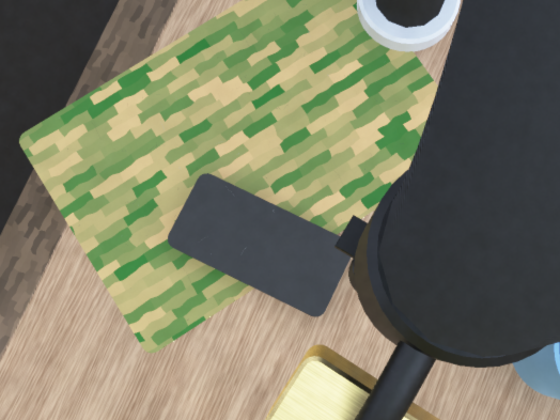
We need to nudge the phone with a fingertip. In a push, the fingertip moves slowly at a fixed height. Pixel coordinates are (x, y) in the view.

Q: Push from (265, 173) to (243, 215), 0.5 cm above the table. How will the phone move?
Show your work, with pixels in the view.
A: In the view, it goes mostly down.
The center of mass is at (260, 244).
The push's line passes left of the center of mass.
Pushing down, left of the center of mass, turns it counterclockwise.
Answer: It slides, and turns counterclockwise by about 10° (seen from above).
